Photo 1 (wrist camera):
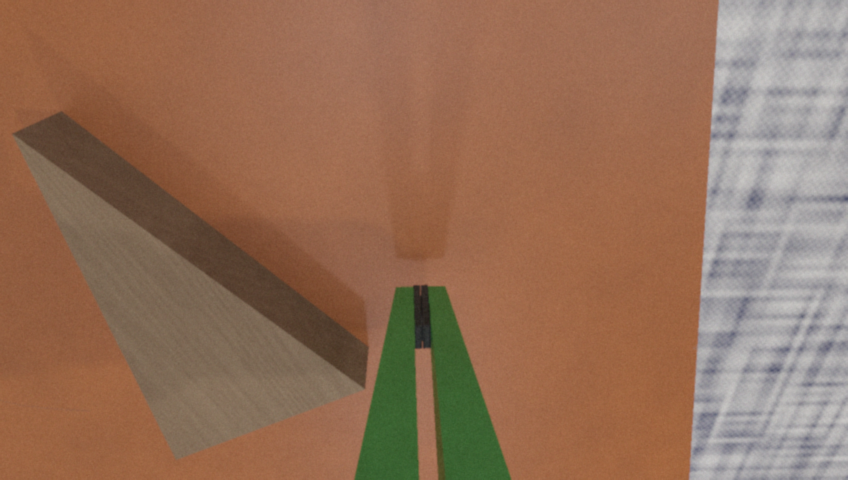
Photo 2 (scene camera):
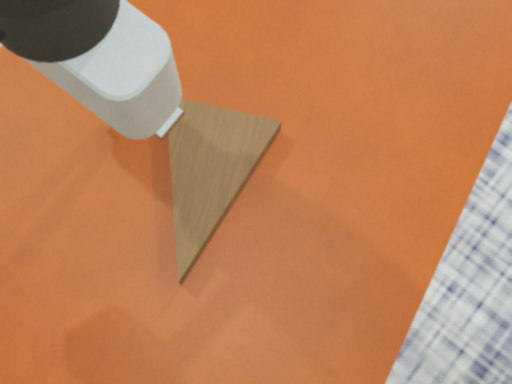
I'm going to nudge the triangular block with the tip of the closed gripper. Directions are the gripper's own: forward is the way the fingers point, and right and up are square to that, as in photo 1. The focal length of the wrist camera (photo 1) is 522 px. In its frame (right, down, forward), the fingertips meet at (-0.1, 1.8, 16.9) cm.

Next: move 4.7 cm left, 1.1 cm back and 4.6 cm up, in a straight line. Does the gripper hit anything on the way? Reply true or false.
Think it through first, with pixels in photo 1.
Path of the gripper's tip: (420, 295) to (240, 176)
Height above the table: 1.1 cm to 2.1 cm
Nothing is in the way.
Answer: false

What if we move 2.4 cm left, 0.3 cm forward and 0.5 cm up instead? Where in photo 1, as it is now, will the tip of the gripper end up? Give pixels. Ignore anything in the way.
(344, 279)

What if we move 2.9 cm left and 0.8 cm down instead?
(333, 317)

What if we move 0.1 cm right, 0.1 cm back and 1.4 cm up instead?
(423, 259)
